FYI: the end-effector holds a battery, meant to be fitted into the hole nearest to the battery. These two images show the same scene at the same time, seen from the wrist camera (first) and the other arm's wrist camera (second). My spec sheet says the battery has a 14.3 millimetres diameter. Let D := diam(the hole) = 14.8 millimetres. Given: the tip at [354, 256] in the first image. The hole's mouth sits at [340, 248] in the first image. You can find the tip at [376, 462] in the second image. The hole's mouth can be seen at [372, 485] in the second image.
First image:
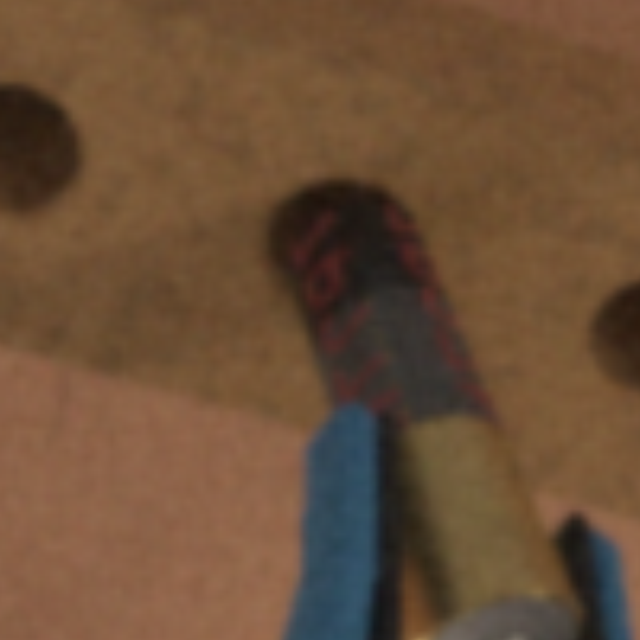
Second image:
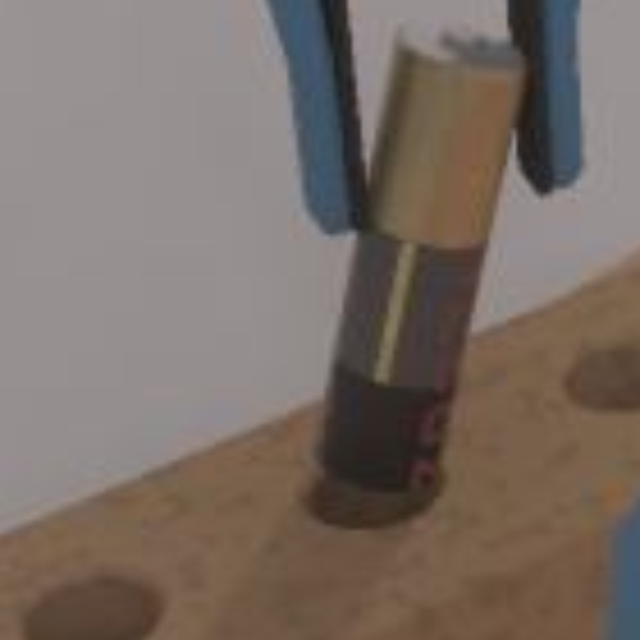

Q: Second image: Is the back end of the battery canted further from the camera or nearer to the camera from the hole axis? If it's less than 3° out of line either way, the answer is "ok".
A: Further

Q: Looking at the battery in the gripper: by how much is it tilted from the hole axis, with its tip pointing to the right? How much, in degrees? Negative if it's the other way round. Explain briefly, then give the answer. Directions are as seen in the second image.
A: Tip at [376, 462]
50 mm back along its center line: [462, 45]
If it were straight, that would be at [316, 57]
The difference has a component of 147.5 px to the right
At about 9.74 px/mm, that's 147.5 / 9.74 = 15.1 mm
Its back end leans asin(15.1 / 50) = 18° that way, so its tip points to the left
Final answer: -18
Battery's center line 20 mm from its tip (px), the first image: [405, 394]
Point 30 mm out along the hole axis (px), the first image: [326, 427]
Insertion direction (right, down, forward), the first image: [0.03, -0.58, 0.82]
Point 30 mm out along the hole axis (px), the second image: [338, 254]
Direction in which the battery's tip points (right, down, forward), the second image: [-0.23, 0.87, 0.43]
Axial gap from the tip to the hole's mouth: 2.2 mm
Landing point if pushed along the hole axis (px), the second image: [378, 478]
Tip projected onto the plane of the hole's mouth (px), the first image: [355, 245]

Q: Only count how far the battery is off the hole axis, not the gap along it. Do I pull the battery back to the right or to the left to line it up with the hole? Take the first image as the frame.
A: left

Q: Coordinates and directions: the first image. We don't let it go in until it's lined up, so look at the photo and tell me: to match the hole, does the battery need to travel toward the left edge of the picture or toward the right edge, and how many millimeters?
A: Toward the left edge, 1.4 mm
